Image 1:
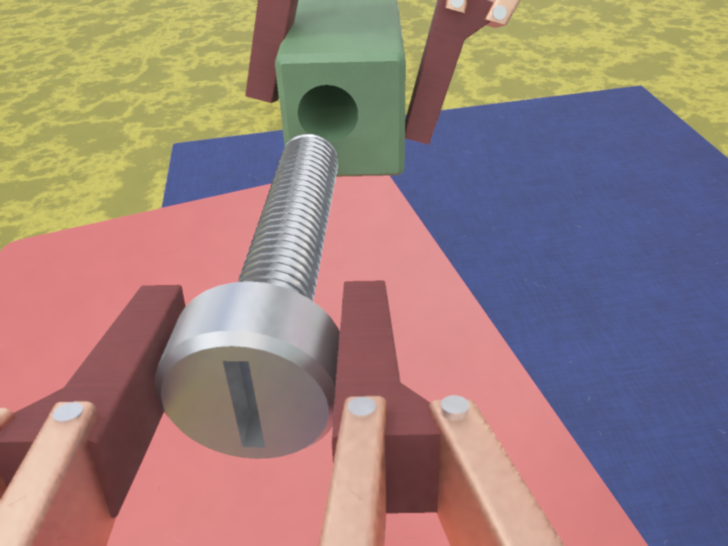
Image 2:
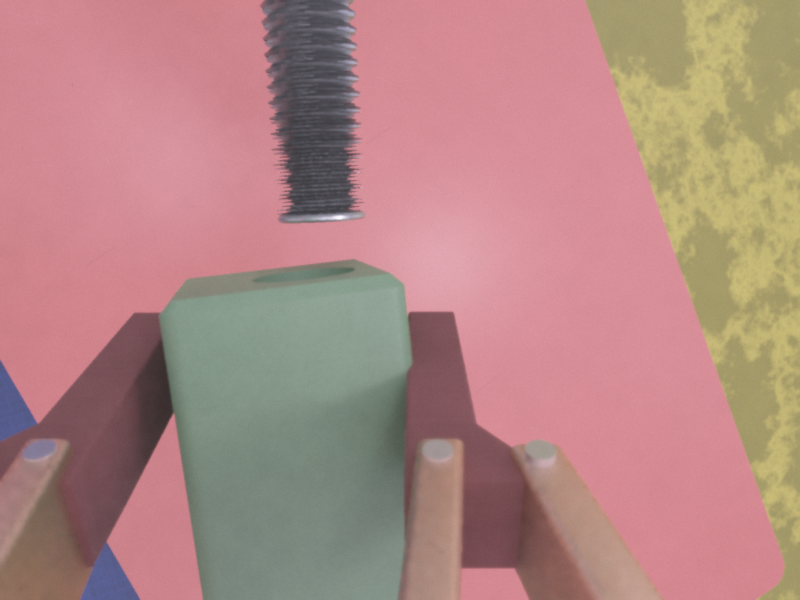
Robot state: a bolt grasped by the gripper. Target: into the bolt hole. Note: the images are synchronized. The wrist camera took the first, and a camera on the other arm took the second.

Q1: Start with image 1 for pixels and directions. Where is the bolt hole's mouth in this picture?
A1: (328, 114)
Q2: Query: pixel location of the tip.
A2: (310, 159)
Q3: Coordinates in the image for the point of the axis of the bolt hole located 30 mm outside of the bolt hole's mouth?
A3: (323, 155)
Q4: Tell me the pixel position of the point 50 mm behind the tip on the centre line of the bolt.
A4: (288, 240)
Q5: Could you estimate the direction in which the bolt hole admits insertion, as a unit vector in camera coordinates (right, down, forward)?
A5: [-0.01, -0.62, 0.78]
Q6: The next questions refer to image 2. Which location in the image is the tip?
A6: (322, 220)
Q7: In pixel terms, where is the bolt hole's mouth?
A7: (304, 274)
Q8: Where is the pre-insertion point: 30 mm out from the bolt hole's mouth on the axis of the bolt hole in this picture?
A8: (285, 122)
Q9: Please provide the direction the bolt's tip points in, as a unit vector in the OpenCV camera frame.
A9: [0.05, 0.99, 0.17]
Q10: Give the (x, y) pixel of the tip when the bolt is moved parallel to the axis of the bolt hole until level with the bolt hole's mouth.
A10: (327, 266)
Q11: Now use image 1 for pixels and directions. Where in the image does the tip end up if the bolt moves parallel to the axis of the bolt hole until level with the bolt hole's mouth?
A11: (312, 145)
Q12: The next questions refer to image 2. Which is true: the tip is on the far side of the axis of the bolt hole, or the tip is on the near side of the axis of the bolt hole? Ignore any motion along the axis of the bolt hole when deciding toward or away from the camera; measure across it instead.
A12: far side
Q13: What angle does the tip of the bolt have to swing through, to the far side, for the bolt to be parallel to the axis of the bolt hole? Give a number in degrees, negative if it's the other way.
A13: -1
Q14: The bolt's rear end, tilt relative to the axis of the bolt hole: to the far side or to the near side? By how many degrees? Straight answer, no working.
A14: near side, 1 degree
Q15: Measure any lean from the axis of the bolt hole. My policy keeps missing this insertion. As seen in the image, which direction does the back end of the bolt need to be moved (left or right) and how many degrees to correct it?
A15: Left, 3 degrees
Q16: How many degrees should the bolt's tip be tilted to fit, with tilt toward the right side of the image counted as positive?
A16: 3°
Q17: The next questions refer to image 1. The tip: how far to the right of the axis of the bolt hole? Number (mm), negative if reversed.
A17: -4
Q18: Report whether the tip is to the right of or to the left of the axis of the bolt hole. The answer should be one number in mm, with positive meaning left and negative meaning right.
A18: +4
